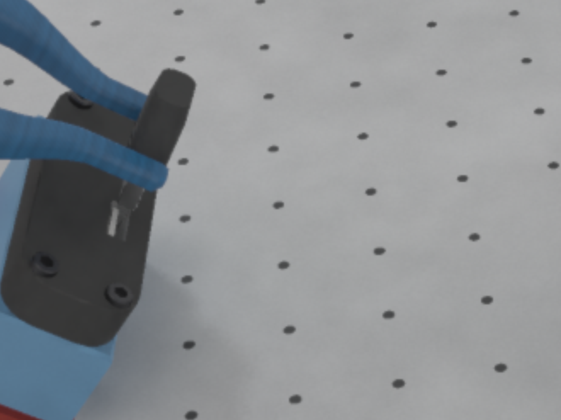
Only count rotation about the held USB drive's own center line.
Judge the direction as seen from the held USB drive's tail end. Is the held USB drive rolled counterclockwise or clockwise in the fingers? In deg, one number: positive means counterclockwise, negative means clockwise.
-4
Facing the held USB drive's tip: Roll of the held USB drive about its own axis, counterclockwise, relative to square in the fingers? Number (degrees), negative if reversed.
4
